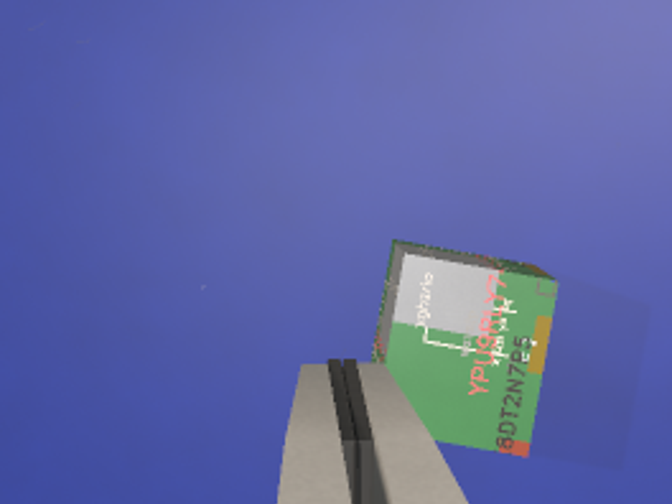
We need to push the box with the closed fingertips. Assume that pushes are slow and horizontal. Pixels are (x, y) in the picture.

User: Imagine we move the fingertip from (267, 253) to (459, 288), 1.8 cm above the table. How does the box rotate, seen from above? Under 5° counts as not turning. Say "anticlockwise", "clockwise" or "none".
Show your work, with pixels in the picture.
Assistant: In the picture, it goes mostly right.
The center of mass is at (457, 343). Projected to the push's height, it's at (460, 347).
The push's line passes above the center of mass.
Pushing right, above the center of mass, turns it clockwise.
Answer: clockwise
